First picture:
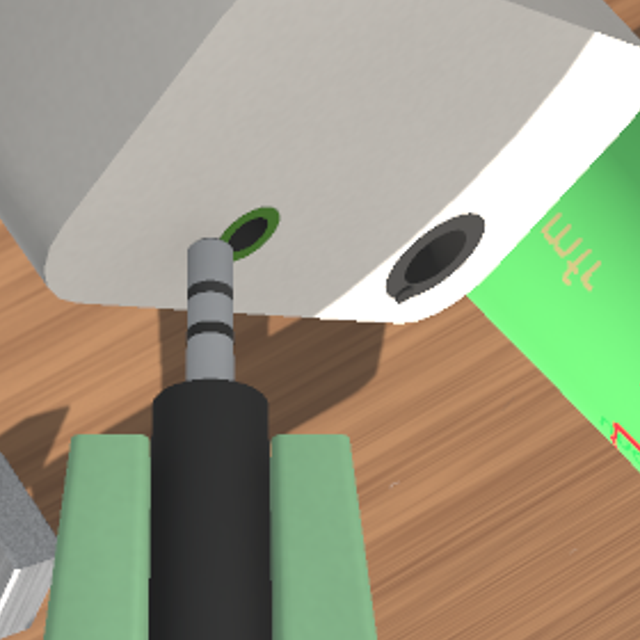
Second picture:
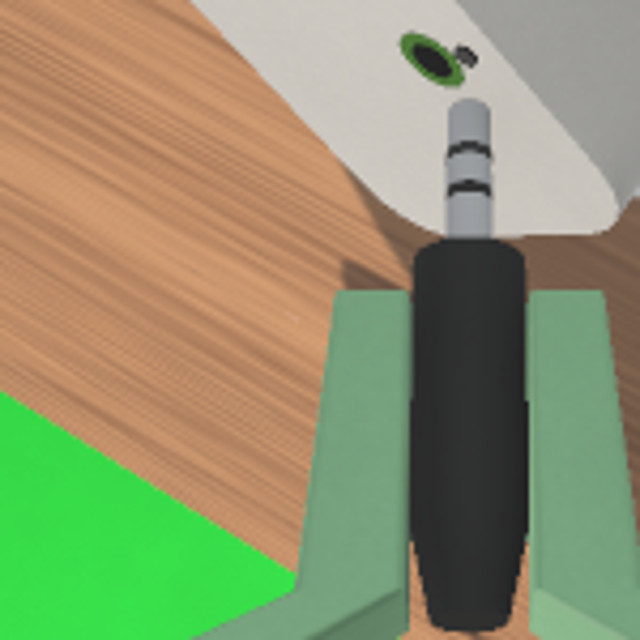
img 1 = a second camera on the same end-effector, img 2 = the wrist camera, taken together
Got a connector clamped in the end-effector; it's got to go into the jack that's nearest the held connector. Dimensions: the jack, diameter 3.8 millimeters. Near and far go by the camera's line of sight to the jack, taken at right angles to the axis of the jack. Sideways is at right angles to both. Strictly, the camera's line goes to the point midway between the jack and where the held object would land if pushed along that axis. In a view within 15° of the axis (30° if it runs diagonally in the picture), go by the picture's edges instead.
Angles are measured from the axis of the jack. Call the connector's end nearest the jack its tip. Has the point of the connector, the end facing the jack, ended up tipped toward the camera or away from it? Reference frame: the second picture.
Away from it
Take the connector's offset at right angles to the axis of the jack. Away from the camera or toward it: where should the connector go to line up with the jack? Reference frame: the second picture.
Toward it
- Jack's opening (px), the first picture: (247, 234)
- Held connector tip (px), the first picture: (210, 246)
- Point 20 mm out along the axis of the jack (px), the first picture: (392, 423)
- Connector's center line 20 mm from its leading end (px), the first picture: (210, 480)
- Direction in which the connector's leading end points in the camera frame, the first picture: [0.00, -0.89, 0.45]
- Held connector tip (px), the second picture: (469, 107)
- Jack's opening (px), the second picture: (432, 60)
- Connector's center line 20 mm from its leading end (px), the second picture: (469, 334)
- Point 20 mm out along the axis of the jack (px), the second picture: (287, 251)
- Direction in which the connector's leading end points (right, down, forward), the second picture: [0.00, -0.89, 0.45]
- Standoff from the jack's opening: 0.001 m
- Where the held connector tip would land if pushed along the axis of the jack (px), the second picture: (474, 100)
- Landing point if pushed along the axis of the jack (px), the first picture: (204, 238)
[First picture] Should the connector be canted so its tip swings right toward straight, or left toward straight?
Left
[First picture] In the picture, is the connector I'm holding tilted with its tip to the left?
No
